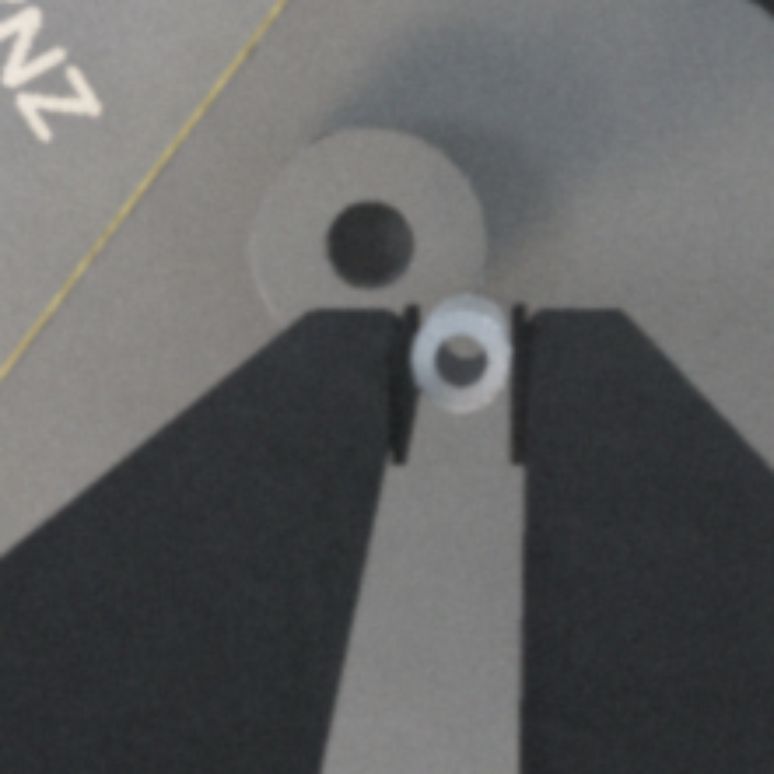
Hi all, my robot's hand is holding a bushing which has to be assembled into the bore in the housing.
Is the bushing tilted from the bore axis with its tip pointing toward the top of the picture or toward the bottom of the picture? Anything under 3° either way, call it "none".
none

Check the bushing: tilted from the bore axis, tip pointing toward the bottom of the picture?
Yes

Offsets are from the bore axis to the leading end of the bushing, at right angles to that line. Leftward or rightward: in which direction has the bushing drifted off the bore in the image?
Rightward

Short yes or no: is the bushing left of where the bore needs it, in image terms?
No

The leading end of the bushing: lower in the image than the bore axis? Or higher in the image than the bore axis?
Lower

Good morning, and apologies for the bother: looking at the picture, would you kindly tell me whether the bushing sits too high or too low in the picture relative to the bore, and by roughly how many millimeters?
Too low, by 7.1 mm
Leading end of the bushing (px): (466, 335)
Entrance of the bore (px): (370, 244)
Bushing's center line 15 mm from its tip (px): (464, 348)
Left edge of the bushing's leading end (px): (425, 336)
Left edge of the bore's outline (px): (326, 244)
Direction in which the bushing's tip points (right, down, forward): [-0.04, -0.02, 1.00]
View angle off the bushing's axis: 4°

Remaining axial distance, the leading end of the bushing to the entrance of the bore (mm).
Unclear when looking along the axis: about 0 to 16 mm. A side view would help.
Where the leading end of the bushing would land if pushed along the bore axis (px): (461, 327)
